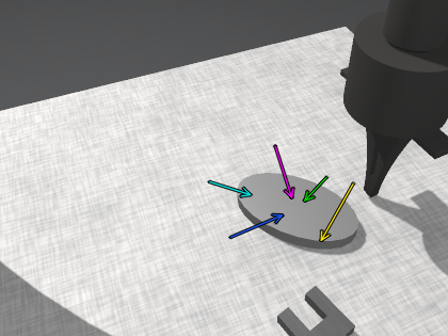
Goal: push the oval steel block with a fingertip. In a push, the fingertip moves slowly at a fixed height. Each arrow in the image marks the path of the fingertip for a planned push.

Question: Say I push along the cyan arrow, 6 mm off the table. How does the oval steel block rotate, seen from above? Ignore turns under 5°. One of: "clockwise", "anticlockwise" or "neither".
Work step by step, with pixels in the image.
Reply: The push goes from (209, 181) to (250, 194).
In the image, it goes mostly right.
The center of mass is at (295, 209).
The push's line passes through the center of mass.
Pushing right, through the center of mass, slides it with almost no turn.
Answer: neither
